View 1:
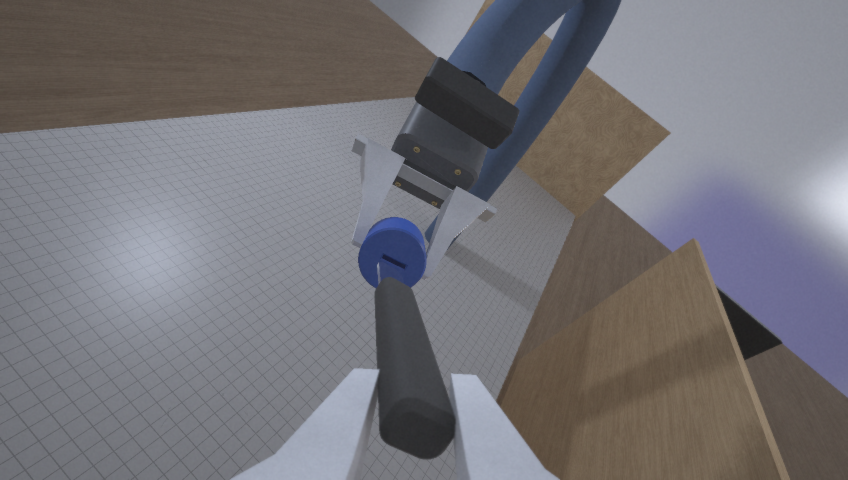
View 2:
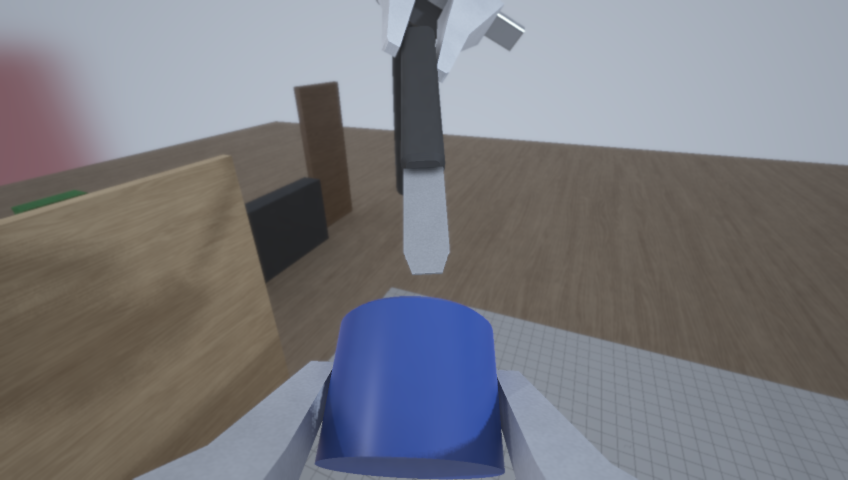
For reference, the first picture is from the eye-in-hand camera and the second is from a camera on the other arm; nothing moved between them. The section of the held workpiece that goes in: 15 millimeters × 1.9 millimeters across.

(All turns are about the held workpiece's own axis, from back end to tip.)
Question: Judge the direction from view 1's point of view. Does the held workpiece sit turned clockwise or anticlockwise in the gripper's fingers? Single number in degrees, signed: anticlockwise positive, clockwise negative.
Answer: -29
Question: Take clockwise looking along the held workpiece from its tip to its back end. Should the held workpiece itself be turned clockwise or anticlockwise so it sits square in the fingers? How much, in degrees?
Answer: Clockwise, 29 degrees
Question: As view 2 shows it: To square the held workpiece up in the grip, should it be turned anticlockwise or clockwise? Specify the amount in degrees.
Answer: Clockwise, 29 degrees
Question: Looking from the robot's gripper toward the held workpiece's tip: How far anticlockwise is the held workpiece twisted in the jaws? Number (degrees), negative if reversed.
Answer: -29
